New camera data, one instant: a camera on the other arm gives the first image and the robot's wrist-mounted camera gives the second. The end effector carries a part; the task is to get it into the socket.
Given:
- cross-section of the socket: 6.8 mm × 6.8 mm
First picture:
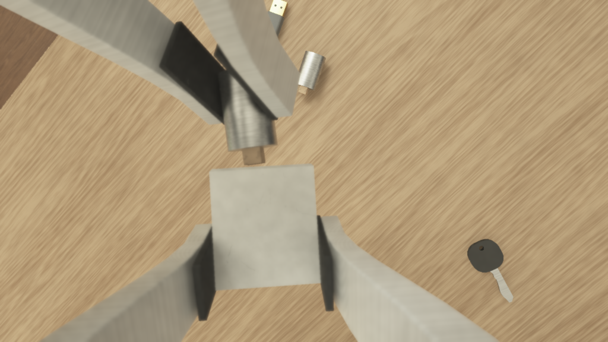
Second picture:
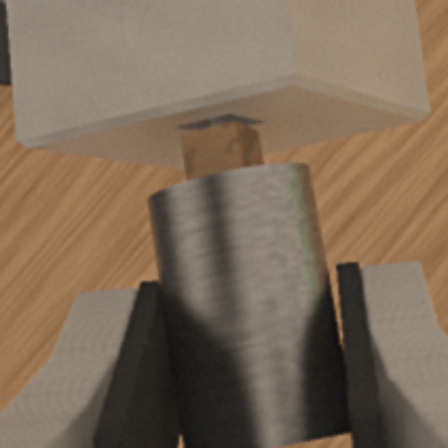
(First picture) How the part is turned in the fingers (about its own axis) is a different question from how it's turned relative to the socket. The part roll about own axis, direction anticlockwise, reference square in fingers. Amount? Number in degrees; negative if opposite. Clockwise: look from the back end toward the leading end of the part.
19

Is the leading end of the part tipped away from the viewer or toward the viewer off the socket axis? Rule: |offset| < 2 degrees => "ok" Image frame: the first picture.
ok

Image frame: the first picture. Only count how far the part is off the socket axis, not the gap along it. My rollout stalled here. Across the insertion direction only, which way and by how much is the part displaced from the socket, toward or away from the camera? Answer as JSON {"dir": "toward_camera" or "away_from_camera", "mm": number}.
{"dir": "toward_camera", "mm": 1.5}

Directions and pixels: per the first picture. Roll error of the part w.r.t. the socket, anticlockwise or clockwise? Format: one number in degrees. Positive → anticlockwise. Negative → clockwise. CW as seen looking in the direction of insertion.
-10

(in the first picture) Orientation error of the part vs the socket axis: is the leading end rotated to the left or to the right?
right

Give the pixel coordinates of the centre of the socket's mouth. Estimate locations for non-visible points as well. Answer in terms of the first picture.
(258, 167)

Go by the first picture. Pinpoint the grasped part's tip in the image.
(255, 164)

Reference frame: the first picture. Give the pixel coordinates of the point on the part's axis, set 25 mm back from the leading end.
(245, 94)

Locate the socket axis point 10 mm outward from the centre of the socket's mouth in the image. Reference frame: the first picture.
(256, 139)

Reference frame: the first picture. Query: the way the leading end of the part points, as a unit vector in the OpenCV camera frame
[0.13, 0.99, -0.01]

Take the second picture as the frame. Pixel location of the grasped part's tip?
(219, 132)

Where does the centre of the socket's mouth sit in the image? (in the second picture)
(219, 124)

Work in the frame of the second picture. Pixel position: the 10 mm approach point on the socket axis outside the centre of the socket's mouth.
(229, 216)

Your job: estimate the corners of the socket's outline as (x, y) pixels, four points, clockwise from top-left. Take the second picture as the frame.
(175, 127), (228, 114), (262, 122), (211, 133)

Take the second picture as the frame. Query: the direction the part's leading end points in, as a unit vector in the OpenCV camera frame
[-0.19, -0.95, 0.24]

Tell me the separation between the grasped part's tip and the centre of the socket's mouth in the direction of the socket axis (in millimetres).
1.2 mm

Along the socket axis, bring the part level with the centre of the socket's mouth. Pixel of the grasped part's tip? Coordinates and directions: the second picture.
(218, 121)

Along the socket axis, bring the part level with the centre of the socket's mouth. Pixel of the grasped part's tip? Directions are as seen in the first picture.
(255, 167)

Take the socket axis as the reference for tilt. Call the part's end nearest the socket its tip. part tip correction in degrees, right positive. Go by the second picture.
3

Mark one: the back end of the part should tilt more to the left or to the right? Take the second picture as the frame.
left

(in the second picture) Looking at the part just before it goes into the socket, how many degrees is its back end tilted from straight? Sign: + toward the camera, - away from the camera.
+3°

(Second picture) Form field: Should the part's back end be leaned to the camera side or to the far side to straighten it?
The back end should be leaned 3° to the far side.
